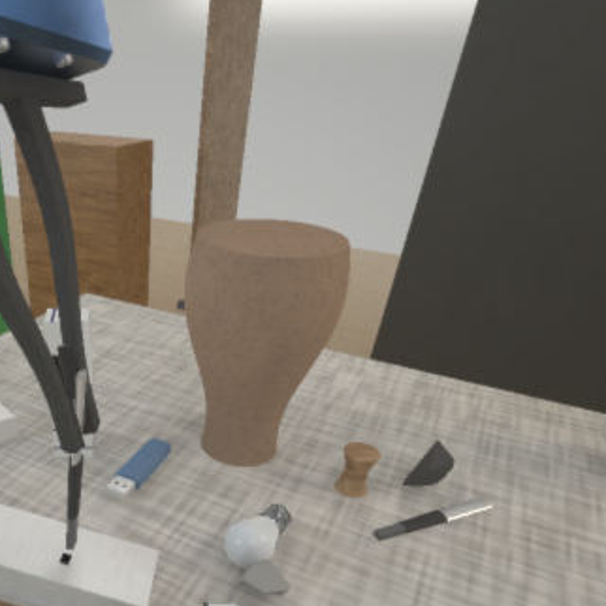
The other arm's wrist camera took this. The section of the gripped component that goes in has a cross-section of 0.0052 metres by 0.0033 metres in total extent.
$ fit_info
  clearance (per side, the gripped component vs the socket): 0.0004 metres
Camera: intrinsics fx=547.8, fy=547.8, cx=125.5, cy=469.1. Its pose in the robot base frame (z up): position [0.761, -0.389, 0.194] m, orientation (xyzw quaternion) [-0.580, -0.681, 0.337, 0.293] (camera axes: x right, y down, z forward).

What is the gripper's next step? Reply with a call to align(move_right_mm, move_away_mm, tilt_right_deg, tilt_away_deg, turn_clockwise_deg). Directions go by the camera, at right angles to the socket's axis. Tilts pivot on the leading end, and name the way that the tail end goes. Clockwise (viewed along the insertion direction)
align(-1.1, -3.0, 6, -5, 1)
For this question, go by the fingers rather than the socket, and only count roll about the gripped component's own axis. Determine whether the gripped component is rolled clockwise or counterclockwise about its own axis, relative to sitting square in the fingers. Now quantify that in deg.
Hard to tell from this view: somewhere between 7° clockwise and 37° counterclockwise. I'd look again from closer, or from another side.
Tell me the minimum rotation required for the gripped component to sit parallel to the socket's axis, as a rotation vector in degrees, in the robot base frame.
[-6, 4, -1]
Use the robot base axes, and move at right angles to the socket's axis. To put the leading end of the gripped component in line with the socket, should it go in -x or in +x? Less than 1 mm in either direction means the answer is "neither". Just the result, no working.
+x
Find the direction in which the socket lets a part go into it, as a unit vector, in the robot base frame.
[-0.01, -0.19, -0.98]
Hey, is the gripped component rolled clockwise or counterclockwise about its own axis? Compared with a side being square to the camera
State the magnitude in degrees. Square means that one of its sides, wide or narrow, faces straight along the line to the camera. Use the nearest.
Hard to tell from this view: somewhere between 35° clockwise and 9° counterclockwise. I'd look again from closer, or from another side.
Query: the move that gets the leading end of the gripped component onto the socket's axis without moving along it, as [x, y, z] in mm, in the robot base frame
[3.1, -0.8, 0.1]
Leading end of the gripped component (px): x=71, y=545
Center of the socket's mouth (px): x=65, y=558
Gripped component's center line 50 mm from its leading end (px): x=77, y=439
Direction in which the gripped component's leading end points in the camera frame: [-0.10, 0.82, 0.56]
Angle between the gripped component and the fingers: 19°
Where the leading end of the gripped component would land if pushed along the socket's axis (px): x=69, y=553
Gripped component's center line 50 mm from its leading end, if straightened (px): x=90, y=448
